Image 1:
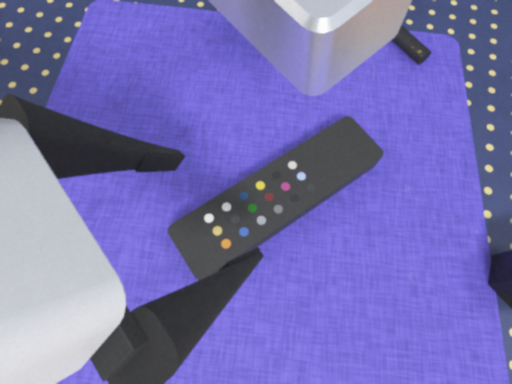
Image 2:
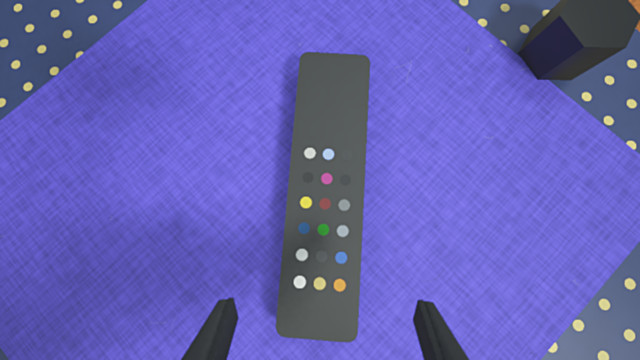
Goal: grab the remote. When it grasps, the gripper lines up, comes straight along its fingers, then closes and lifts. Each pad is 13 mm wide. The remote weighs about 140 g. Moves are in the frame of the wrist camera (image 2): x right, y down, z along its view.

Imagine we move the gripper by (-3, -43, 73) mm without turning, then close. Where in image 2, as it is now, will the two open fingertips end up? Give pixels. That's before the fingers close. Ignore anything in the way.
(264, 191) and (372, 191)

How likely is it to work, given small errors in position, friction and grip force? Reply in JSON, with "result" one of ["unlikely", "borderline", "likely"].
{"result": "likely"}
